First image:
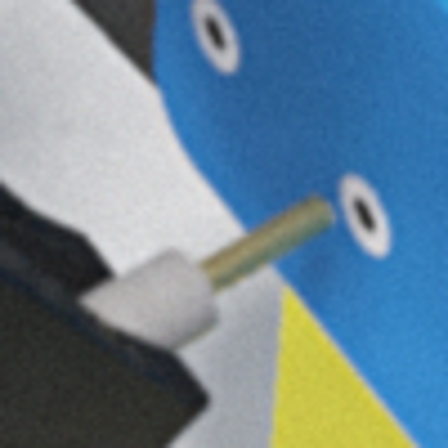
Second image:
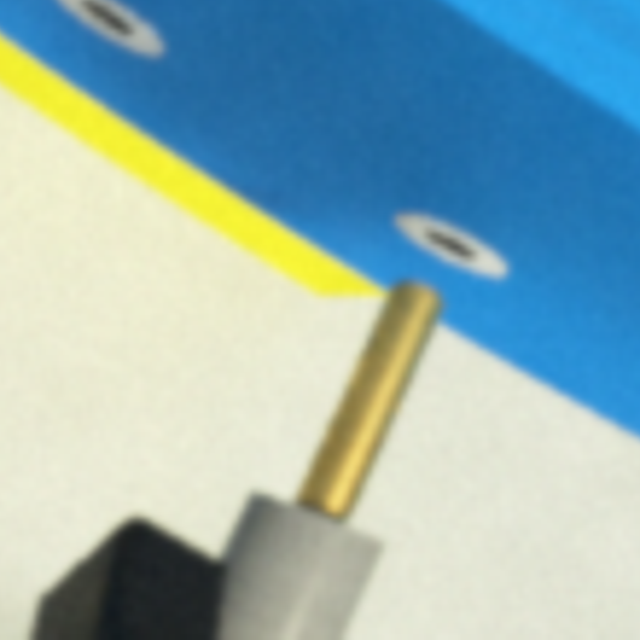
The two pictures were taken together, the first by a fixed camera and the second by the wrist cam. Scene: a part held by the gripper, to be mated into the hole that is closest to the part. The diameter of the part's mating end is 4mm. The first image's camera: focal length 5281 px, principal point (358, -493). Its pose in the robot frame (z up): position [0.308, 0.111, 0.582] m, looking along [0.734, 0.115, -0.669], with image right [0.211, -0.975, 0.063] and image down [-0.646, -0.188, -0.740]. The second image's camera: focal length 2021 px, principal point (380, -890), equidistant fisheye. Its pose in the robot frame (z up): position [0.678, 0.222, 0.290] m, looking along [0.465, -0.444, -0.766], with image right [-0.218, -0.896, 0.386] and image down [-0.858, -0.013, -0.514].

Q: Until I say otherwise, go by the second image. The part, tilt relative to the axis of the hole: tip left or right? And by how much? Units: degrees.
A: left, 6.0°
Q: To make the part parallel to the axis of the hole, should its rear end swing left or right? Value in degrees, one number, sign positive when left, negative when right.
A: 6.0
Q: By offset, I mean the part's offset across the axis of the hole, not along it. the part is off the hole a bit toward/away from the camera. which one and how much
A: toward, 3 mm
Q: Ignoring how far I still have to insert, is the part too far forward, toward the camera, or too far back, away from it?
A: It's too far forward.
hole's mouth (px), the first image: (365, 215)
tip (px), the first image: (324, 209)
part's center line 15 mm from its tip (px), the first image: (212, 275)
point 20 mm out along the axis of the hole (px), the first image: (204, 290)
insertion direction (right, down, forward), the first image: [0.83, -0.33, 0.44]
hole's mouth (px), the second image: (450, 244)
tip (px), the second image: (421, 287)
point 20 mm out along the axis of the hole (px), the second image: (312, 480)
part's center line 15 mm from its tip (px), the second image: (335, 478)
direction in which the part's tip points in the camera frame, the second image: [0.38, -0.67, 0.64]
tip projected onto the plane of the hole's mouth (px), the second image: (451, 235)
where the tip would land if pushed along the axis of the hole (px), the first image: (360, 193)
